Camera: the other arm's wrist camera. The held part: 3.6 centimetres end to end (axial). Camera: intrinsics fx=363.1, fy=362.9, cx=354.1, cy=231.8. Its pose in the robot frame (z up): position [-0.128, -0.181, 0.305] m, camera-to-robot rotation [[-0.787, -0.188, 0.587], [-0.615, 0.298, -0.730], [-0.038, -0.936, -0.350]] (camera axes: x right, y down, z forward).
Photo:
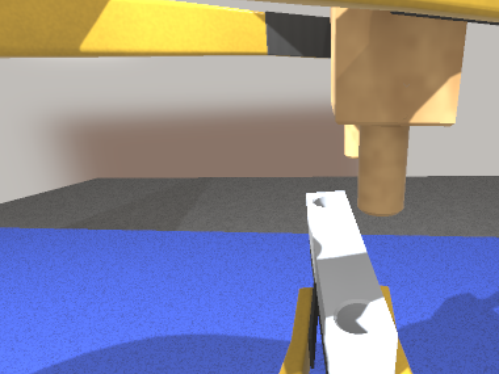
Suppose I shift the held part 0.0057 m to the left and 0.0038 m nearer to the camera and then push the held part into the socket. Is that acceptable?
No. Tilt the held part's back end 9° nearer to the camera, pivoting on its leading end. Turn it 6° anticlockwise, as seen from its back end. Then make that move, and push it straight in.

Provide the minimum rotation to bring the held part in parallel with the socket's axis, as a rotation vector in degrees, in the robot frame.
[-8, -5, -1]

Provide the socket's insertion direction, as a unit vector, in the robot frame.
[0.15, -0.12, -0.98]

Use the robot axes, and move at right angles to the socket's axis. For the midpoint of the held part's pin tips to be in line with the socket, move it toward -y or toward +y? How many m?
0.0065 m +y

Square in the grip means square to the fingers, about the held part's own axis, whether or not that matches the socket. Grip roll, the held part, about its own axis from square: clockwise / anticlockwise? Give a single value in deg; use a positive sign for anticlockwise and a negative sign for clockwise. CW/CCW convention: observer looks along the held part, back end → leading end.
-19

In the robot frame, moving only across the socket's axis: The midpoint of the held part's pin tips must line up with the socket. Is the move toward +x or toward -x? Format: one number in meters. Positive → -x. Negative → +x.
-0.0021
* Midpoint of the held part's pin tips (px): (365, 176)
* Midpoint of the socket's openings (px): (339, 244)
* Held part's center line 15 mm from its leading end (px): (368, 99)
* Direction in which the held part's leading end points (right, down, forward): [-0.02, 0.93, 0.37]
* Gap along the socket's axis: 0.0145 m
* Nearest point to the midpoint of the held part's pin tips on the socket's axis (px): (338, 183)
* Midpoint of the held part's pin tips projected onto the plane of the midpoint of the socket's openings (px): (364, 235)
